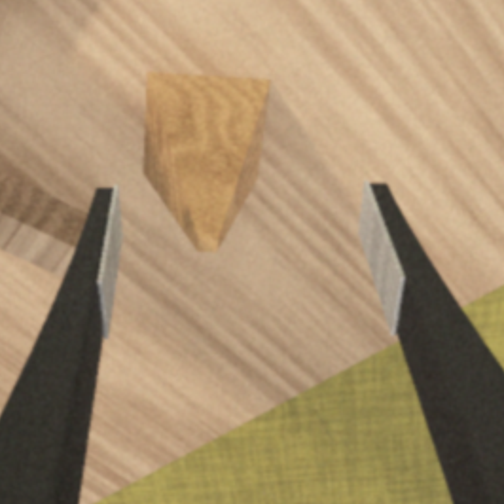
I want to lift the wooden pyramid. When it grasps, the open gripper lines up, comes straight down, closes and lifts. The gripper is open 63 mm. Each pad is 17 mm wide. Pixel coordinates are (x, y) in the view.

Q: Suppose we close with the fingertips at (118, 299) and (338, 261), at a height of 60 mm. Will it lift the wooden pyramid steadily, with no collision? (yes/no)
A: no
